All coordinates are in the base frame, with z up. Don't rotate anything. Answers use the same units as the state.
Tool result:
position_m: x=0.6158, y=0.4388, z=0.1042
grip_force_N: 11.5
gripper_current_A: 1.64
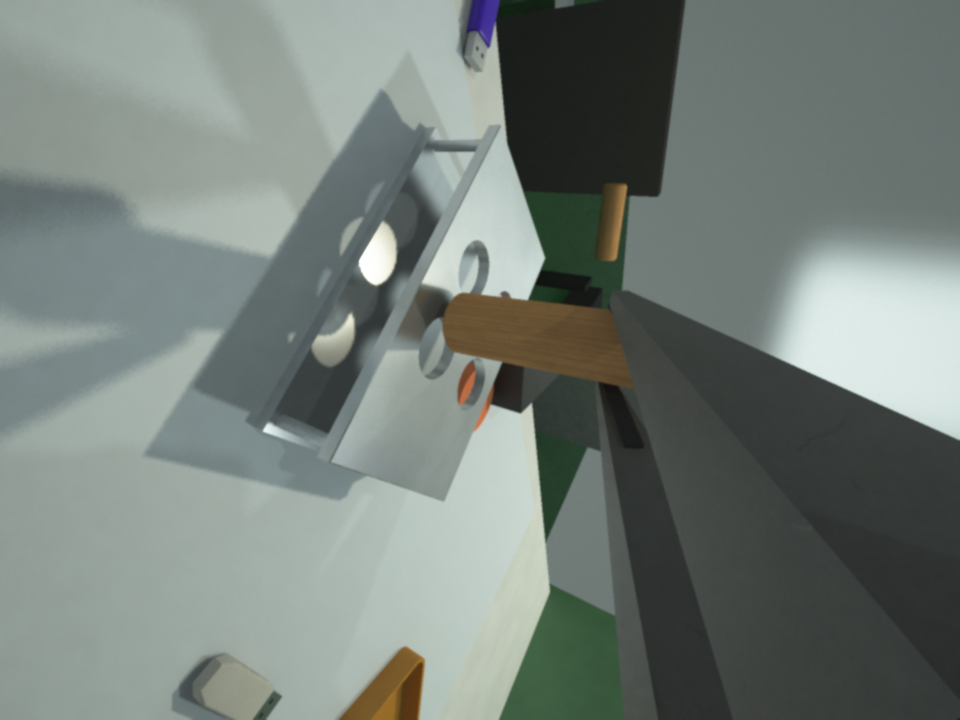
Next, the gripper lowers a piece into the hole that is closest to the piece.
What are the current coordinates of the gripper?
x=0.6158, y=0.4388, z=0.1042
